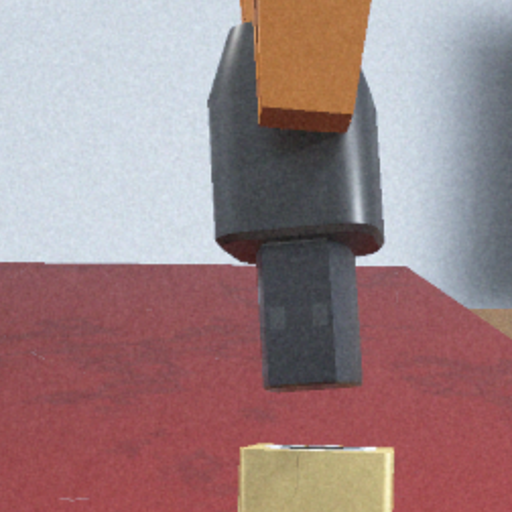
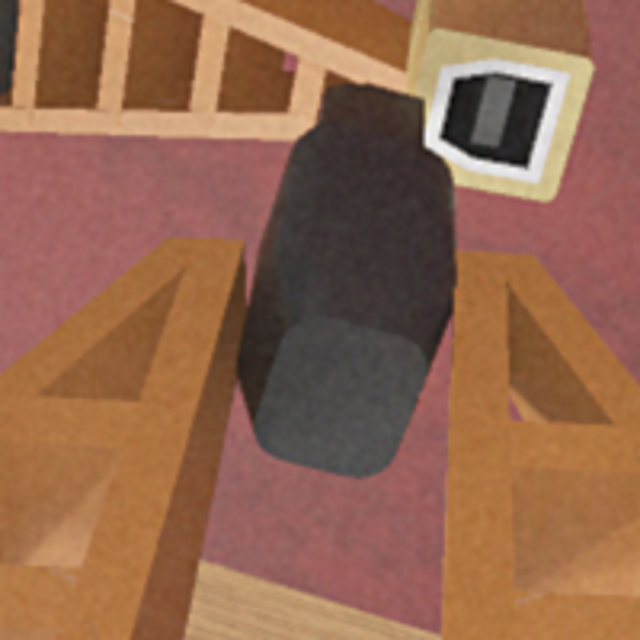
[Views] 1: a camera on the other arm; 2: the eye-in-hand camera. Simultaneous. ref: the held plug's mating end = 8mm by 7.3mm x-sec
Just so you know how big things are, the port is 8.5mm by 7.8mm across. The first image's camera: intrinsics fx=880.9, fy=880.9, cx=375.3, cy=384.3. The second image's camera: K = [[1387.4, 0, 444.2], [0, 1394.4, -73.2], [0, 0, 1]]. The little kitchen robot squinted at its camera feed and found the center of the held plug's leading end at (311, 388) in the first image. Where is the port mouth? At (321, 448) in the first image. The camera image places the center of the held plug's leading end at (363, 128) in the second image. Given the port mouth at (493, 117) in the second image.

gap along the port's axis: 5 mm
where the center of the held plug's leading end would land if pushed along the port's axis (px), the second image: (369, 89)
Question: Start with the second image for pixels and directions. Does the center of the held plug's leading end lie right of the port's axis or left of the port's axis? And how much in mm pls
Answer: left, 10 mm
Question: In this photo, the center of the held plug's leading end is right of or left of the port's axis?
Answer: left
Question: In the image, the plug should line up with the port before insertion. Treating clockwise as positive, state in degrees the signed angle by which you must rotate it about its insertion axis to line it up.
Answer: -6°
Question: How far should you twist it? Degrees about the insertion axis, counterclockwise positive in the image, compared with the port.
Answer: +6
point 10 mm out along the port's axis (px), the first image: (324, 345)
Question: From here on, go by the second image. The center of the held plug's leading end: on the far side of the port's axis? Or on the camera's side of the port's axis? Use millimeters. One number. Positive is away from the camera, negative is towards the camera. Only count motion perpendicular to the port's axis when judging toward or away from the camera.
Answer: -2
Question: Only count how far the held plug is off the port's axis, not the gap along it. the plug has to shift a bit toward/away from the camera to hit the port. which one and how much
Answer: away, 2 mm
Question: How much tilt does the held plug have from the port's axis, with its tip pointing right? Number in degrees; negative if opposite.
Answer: -2
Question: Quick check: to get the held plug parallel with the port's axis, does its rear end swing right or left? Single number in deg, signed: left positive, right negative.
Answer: 2
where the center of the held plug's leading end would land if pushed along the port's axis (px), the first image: (309, 452)
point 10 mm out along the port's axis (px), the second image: (493, 193)
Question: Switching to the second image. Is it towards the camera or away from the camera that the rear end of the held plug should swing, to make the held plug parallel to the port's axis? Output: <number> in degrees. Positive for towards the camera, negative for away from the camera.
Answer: -5
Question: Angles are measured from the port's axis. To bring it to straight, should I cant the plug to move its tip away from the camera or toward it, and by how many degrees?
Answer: Tip toward the camera, 5°
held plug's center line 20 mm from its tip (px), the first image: (297, 158)
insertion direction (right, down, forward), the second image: [0.03, -0.43, 0.90]
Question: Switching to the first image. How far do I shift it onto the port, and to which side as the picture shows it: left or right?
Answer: 1 mm to the right
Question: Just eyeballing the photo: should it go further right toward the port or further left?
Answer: It should go further right.
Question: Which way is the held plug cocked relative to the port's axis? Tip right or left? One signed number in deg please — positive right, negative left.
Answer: 5
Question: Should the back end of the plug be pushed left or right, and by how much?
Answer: Right, 5°
